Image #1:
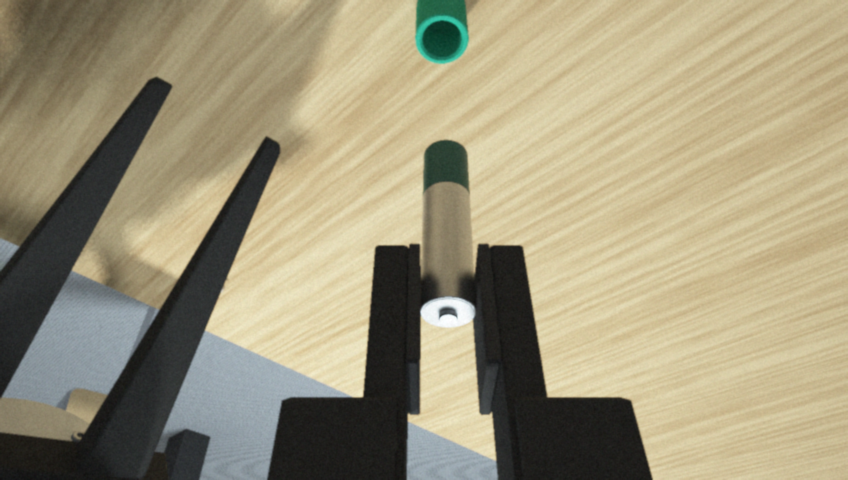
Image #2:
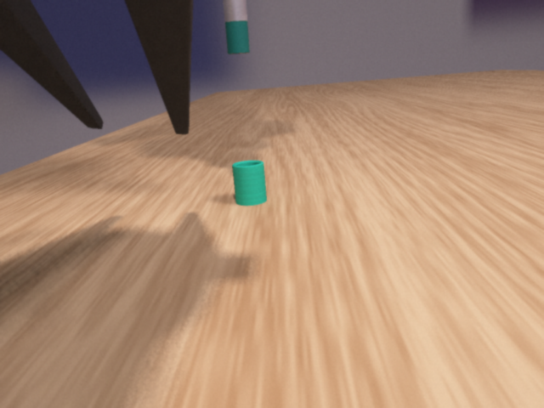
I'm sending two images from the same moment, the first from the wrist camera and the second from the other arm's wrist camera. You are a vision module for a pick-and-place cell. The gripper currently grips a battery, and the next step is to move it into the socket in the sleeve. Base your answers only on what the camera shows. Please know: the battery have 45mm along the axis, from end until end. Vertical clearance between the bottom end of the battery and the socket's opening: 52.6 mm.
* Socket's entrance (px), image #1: [442, 40]
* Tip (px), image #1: [445, 155]
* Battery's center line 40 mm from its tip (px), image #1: [447, 295]
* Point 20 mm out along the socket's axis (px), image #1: [443, 77]
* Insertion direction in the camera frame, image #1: [0.01, -0.75, 0.66]
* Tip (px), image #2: [238, 53]
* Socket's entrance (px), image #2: [247, 163]
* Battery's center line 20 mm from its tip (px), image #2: [235, 8]
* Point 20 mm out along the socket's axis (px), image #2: [244, 123]
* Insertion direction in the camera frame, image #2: [0.08, 0.96, 0.28]
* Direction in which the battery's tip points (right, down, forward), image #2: [0.06, 0.95, 0.30]
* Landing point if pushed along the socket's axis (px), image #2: [248, 163]
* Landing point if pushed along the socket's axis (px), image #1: [442, 42]
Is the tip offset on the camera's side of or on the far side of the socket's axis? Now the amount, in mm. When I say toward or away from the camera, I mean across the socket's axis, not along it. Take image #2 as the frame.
Camera's side, 0.5 mm
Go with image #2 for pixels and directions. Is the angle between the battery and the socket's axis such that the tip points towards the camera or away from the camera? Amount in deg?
Away, 1.7°
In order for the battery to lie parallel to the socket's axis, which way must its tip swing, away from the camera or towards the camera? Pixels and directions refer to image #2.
Towards
